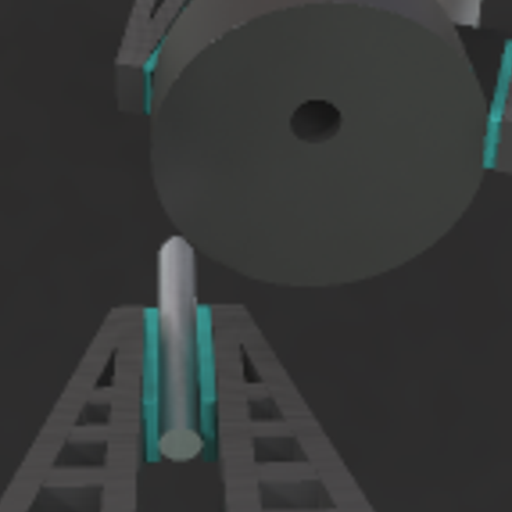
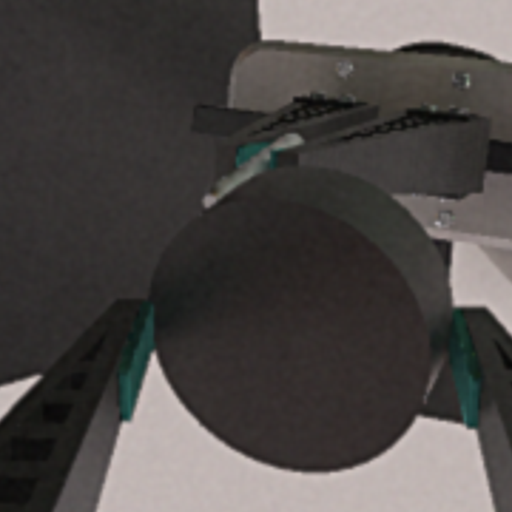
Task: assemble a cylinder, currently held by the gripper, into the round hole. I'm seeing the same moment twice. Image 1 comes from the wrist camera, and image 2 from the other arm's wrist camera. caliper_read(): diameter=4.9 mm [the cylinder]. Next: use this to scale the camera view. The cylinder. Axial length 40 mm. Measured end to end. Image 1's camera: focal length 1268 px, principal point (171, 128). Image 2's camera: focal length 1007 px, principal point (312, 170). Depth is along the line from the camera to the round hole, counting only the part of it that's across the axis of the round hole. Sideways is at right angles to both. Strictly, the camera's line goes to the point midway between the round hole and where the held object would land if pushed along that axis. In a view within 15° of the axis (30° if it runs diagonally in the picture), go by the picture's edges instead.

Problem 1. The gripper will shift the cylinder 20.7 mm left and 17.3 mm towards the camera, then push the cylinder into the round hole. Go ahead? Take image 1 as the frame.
Not yet. That move goes the wrong way. Tilt the cylinder's back end 2° away from the camera, pivoting on its tip. Shift the cylinder 20.7 mm right and 17.3 mm towards the camera. Then push it straight in.
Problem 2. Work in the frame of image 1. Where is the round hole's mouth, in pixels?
(315, 121)
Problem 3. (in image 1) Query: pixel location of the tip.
(176, 243)
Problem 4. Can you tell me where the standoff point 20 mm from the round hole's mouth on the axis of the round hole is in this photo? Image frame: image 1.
(333, 209)
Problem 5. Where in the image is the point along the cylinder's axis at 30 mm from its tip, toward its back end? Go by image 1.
(179, 387)
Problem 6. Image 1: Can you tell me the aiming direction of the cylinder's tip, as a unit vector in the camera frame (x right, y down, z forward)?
[-0.01, -0.50, 0.87]
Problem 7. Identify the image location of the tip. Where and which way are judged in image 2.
(210, 202)
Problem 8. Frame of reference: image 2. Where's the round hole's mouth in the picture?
(312, 325)
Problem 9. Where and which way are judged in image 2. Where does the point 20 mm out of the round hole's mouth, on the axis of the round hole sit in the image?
(348, 278)
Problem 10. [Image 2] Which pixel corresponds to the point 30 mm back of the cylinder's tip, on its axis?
(275, 156)
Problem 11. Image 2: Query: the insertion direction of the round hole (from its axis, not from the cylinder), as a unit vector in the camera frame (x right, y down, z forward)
[-0.33, 0.30, -0.89]
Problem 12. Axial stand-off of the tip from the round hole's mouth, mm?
1.0 mm
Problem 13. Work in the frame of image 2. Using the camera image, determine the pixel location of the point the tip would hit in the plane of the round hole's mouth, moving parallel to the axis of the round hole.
(207, 203)
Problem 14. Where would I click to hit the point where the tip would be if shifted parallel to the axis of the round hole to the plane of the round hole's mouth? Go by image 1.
(176, 239)
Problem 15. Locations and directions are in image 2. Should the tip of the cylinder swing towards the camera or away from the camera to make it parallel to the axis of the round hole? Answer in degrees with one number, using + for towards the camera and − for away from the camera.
-2
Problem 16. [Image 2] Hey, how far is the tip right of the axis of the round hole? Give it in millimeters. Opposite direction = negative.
-26.8
